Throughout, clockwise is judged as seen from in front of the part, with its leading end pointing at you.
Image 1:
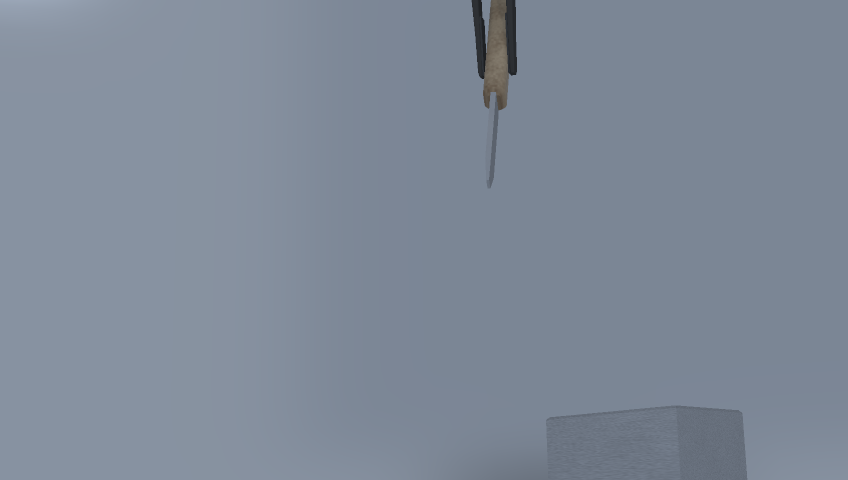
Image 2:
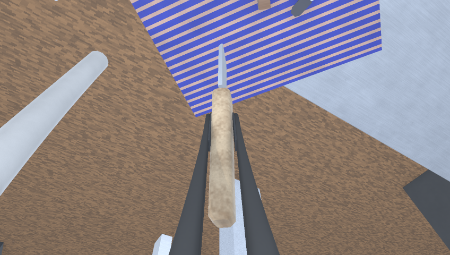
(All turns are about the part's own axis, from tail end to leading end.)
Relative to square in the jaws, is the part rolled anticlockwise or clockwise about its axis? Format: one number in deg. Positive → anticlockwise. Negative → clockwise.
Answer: -9
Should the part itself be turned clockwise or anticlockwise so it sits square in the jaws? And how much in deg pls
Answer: 9 deg anticlockwise
